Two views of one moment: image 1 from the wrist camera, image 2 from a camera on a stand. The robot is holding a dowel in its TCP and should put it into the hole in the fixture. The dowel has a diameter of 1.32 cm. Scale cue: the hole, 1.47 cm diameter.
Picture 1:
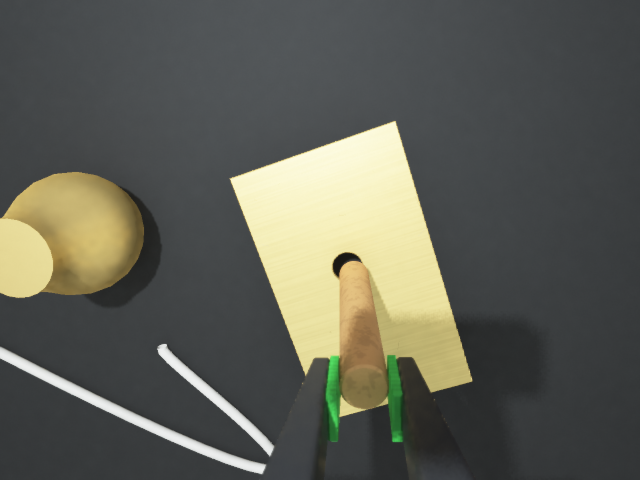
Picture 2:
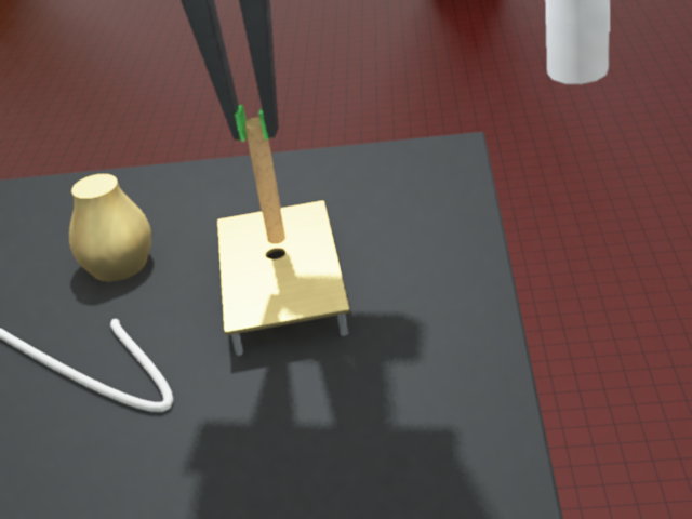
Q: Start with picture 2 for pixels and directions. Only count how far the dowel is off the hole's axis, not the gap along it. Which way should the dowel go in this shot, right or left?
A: It should go left.
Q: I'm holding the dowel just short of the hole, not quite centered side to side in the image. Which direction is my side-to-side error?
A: Rightward.
